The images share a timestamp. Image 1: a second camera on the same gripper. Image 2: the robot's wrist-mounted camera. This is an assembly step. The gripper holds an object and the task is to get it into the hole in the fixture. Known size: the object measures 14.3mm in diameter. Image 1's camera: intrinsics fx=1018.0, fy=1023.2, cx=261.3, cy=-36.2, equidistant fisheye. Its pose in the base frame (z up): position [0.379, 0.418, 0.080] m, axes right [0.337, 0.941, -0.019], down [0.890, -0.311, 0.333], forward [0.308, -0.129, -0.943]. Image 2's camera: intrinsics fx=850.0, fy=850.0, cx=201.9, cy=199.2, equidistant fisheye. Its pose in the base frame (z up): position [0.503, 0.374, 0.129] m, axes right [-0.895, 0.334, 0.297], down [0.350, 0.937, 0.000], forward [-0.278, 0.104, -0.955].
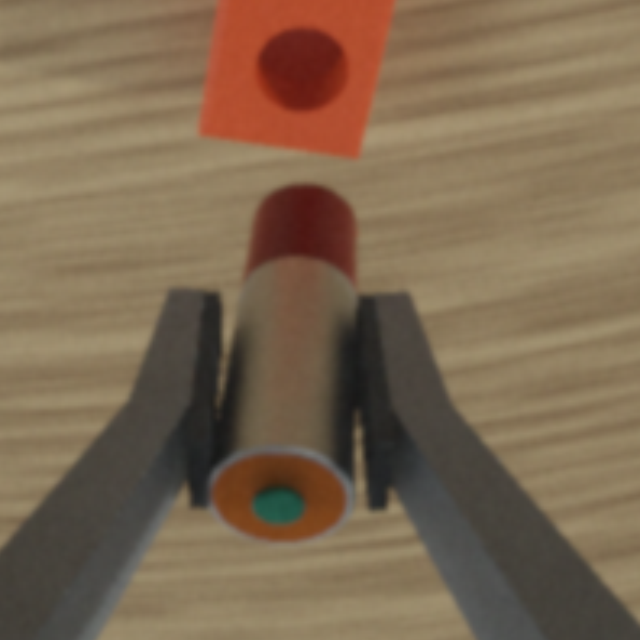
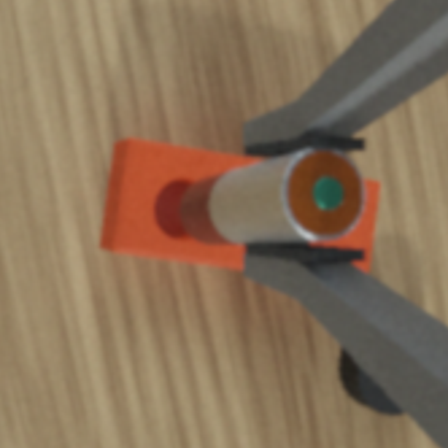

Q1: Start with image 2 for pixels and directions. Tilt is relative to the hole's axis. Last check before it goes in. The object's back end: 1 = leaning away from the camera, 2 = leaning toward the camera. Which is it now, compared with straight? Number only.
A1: 1
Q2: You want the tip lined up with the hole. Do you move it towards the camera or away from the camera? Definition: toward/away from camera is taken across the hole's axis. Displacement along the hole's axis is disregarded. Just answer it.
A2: Away
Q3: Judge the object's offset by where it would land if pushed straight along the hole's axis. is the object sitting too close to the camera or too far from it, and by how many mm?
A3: too close to the camera, 5.1 mm
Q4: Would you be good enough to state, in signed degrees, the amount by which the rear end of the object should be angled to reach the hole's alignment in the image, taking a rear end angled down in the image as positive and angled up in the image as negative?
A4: +4°
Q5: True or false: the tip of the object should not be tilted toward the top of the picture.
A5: False
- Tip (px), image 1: [305, 226]
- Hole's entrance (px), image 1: [302, 70]
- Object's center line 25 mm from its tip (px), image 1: [294, 341]
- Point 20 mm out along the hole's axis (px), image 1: [304, 128]
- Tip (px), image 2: [212, 211]
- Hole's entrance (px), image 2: [184, 209]
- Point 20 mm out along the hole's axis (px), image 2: [208, 210]
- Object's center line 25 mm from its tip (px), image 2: [260, 203]
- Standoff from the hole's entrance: 38.7 mm
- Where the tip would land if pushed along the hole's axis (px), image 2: [164, 209]
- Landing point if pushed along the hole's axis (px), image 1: [300, 97]
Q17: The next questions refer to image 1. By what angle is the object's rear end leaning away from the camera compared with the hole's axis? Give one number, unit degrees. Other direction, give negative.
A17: -2
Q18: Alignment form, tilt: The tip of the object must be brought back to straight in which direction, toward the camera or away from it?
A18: The tip must be brought back 2° toward the camera.
